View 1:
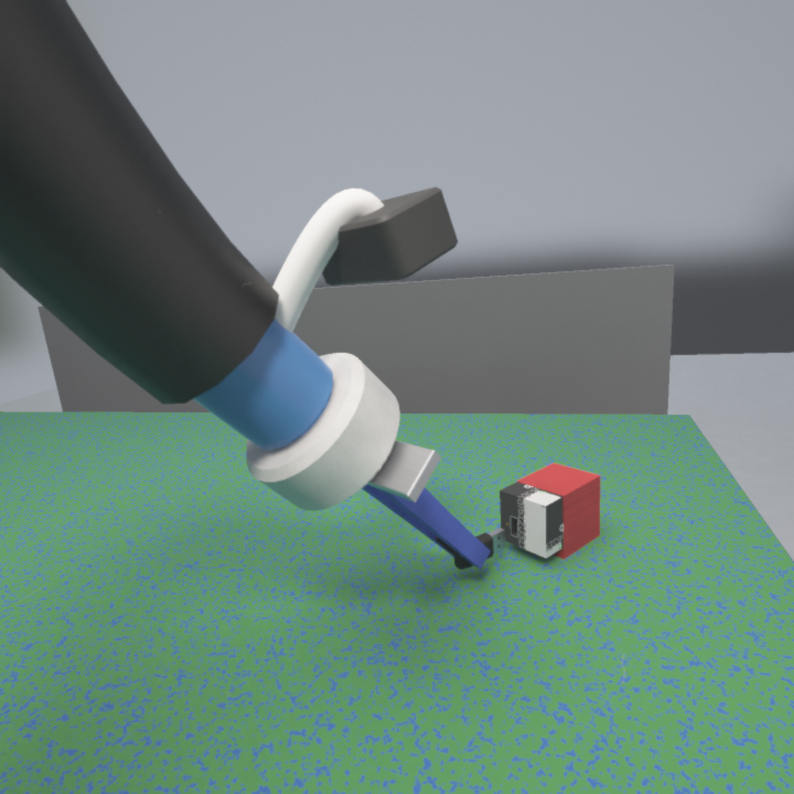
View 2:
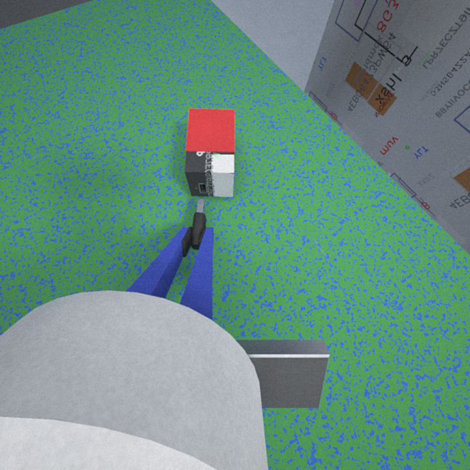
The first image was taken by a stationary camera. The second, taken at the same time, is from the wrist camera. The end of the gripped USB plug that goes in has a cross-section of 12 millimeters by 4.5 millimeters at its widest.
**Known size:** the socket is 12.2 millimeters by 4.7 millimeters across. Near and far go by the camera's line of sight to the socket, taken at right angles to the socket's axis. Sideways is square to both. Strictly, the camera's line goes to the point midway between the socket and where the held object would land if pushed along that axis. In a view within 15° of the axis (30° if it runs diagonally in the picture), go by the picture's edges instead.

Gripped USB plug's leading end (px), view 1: x=502, y=537
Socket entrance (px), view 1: x=514, y=526
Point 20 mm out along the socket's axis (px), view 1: x=492, y=538
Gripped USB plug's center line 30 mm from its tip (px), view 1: x=466, y=554
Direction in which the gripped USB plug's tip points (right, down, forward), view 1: [0.80, -0.19, 0.57]
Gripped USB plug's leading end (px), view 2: x=202, y=202
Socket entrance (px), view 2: x=203, y=188
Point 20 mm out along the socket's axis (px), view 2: x=201, y=211
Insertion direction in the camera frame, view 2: [0.00, -0.94, 0.34]
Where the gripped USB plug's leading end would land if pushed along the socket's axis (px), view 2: x=202, y=190
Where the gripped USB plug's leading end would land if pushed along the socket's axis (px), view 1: x=513, y=531
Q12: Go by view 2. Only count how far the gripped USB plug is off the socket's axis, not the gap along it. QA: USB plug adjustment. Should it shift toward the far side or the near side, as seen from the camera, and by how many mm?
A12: Near side, 3 mm
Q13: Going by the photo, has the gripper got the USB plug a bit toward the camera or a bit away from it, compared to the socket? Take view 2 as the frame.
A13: A bit away from the camera, 3 mm.
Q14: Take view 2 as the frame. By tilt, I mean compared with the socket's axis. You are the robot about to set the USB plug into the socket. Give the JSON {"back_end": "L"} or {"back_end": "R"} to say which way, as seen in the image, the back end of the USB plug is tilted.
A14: {"back_end": "L"}
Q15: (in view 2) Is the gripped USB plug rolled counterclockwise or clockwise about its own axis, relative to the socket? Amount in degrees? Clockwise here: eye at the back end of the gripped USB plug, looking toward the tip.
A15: Counterclockwise, 2 degrees
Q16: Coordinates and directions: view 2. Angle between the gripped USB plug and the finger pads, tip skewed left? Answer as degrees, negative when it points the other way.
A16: -4
